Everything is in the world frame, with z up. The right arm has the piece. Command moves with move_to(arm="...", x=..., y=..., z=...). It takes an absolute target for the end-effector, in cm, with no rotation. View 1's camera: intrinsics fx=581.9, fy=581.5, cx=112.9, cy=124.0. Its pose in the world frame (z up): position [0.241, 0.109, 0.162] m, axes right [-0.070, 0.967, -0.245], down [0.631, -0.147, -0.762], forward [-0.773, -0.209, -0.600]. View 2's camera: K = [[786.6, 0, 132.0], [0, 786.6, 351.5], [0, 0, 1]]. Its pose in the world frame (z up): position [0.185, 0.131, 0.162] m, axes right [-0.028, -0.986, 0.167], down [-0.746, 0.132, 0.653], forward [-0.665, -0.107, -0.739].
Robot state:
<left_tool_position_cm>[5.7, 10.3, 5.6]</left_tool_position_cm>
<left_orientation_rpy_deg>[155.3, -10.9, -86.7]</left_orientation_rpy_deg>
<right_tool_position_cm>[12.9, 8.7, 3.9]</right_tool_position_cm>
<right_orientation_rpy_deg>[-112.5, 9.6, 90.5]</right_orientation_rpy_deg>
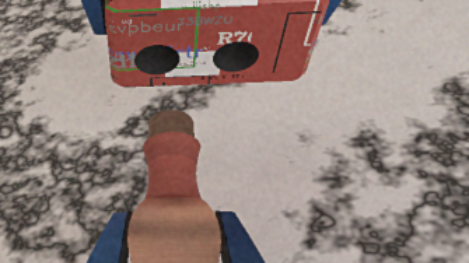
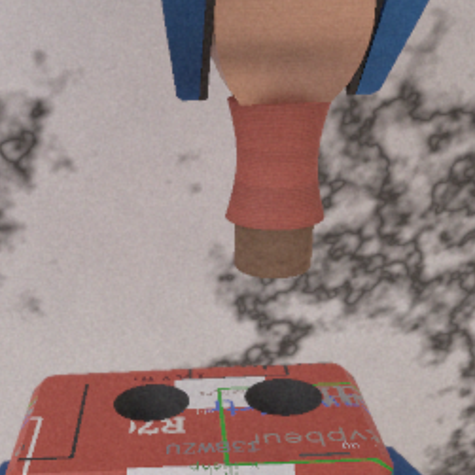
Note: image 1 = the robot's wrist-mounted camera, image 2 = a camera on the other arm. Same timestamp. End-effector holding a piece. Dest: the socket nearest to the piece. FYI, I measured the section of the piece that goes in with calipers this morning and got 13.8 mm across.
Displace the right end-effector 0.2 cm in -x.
move_to(arm="right", x=12.7, y=8.7, z=3.9)

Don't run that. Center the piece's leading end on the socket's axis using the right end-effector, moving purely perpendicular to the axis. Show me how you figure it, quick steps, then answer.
Now at [12.9, 8.7, 3.9]
Move by [-0.1, -0.4, -0.4]
x: 12.9 - 0.1 = 12.8
y: 8.7 - 0.4 = 8.3
z: 3.9 - 0.4 = 3.5
Final answer: move_to(arm="right", x=12.8, y=8.3, z=3.5)
